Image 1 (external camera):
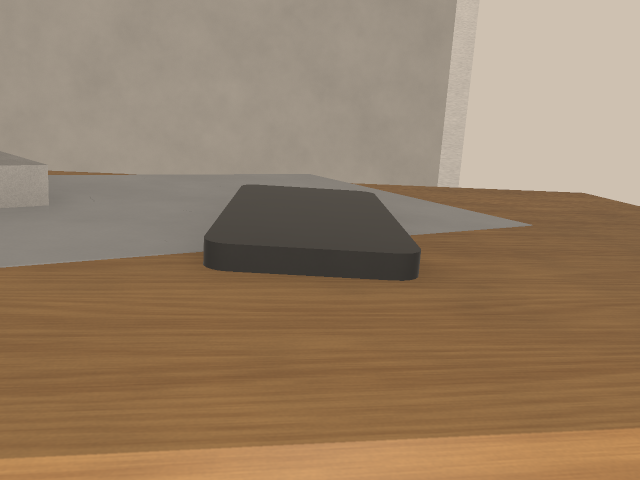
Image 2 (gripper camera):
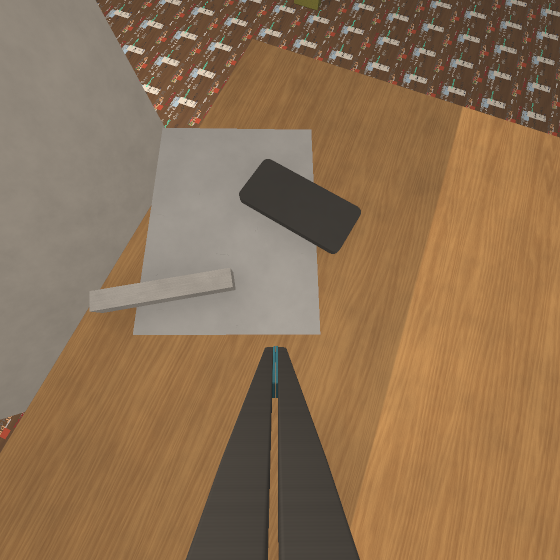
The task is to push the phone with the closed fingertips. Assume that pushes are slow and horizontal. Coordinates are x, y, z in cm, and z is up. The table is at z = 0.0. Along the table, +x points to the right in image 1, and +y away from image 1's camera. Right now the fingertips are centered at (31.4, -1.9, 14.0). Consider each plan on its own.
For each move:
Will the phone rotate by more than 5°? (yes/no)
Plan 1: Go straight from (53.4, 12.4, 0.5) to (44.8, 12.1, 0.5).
yes
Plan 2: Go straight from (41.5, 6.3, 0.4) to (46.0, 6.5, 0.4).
yes
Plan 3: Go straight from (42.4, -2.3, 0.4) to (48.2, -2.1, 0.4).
yes
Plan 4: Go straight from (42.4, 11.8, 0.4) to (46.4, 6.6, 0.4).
yes
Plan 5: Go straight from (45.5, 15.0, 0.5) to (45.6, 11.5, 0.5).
no
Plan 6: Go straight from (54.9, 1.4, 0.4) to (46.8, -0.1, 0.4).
yes
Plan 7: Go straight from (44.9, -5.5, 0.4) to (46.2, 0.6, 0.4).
no
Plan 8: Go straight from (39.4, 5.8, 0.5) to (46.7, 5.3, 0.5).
no
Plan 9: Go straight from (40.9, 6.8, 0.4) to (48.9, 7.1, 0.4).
yes
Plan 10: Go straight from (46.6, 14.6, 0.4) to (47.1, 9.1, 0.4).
no
